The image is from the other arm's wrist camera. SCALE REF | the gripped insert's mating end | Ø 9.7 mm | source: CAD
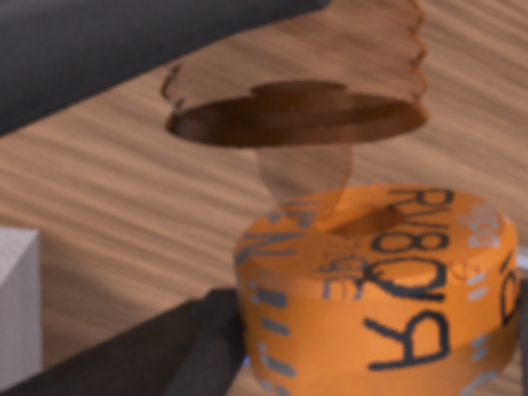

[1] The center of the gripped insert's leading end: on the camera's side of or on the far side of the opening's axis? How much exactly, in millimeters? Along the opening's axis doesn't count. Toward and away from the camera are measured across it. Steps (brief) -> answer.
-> Tip at [309, 215], opening at [360, 219]
Gap along the axis ≈ 6.4 mm
Pushed straight in, it lands at [315, 269]
Its miss has a component of 45.7 px towards the camera
Scale that way ≈ 3.24 px/mm
Offset = 45.7 / 3.24 = 14.1 mm
So: 14.1 mm to the camera's side
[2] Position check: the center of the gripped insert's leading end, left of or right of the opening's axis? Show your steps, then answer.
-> Tip at [309, 215], opening at [360, 219]
Gap along the axis ≈ 6.4 mm
Pushed straight in, it lands at [315, 269]
Its miss has a component of 49.6 px left
Scale that way ≈ 8.7 px/mm
Offset = 49.6 / 8.7 = 5.7 mm
So: left
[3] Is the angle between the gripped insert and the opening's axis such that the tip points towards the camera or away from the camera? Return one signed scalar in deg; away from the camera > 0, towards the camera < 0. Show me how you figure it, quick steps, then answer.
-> If it were straight, the gripped insert would be seen about 69° from end-on
It's seen about 71° from end-on
Its tail end leans 71 - 69 = 2° away from the camera, so its tip points towards the camera
So: -2
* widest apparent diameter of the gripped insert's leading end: 45 px
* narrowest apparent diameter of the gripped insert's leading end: 14 px
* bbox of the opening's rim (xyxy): [317, 204, 403, 235]
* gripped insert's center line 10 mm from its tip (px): [302, 124]
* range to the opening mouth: 12.0 cm
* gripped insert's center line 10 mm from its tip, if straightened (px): [298, 125]
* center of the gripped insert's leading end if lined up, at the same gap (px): [356, 170]
